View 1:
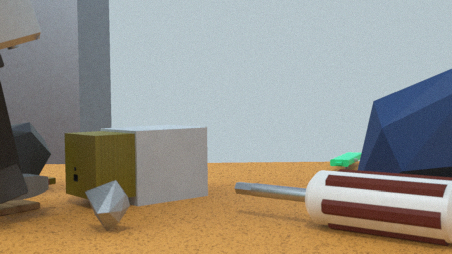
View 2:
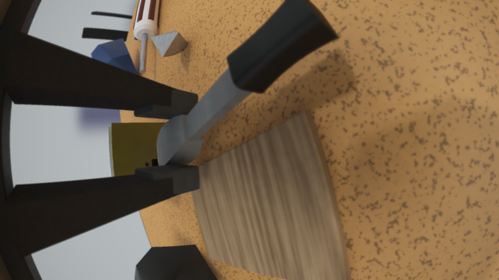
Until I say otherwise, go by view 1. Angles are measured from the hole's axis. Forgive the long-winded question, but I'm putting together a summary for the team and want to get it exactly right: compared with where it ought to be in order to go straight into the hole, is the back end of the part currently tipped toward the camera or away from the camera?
Toward
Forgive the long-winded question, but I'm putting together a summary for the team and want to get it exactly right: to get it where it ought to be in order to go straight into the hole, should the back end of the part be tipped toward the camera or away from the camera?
Away
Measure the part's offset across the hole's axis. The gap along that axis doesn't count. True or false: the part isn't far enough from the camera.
True
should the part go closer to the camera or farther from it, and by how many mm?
farther from the camera, 1.1 mm
